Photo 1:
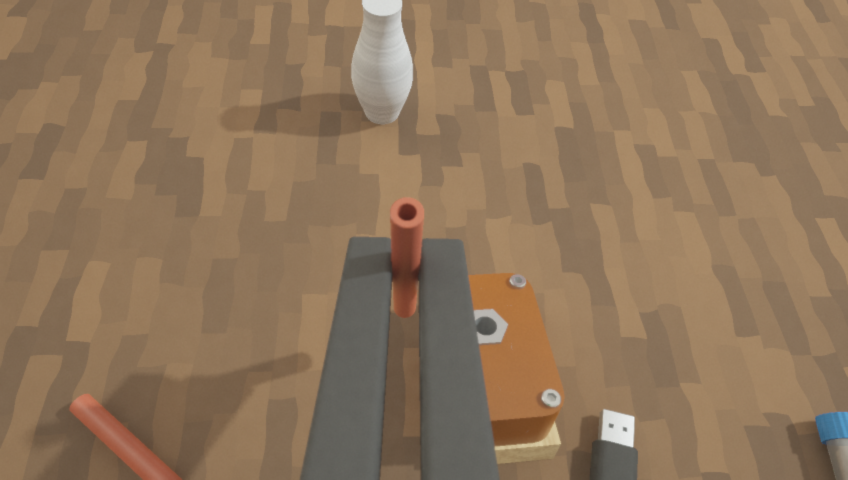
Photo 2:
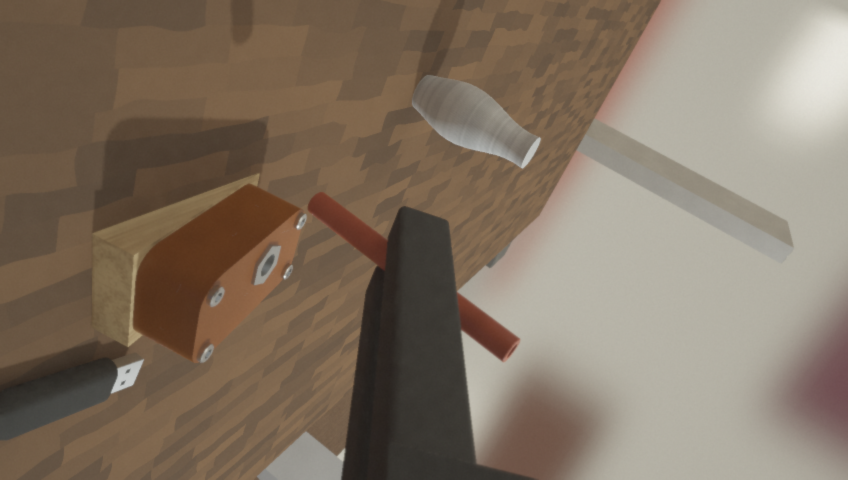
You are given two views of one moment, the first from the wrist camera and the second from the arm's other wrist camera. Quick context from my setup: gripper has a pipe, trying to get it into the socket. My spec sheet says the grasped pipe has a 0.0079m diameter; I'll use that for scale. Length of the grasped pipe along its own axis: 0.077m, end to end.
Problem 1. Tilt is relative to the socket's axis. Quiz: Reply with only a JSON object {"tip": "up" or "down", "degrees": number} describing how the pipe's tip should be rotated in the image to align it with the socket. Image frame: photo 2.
{"tip": "down", "degrees": 10}
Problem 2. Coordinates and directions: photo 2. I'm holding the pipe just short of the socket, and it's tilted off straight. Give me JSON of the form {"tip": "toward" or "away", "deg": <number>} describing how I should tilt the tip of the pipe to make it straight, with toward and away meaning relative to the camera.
{"tip": "toward", "deg": 17}
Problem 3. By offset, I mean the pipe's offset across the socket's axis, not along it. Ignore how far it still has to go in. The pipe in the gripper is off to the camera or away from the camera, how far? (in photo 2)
To the camera, 16 mm.
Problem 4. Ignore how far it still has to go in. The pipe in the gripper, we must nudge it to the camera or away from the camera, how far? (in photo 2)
Away from the camera, 16 mm.
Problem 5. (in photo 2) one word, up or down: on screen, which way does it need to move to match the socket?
down
